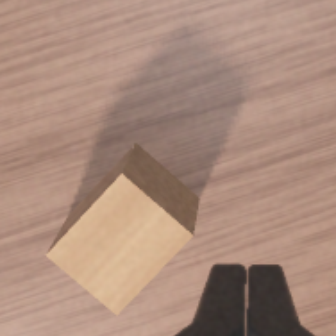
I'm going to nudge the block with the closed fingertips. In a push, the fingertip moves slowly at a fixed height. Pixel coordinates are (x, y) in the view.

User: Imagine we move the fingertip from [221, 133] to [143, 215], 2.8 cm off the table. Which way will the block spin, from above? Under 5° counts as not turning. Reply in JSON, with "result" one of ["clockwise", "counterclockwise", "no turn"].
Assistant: {"result": "no turn"}
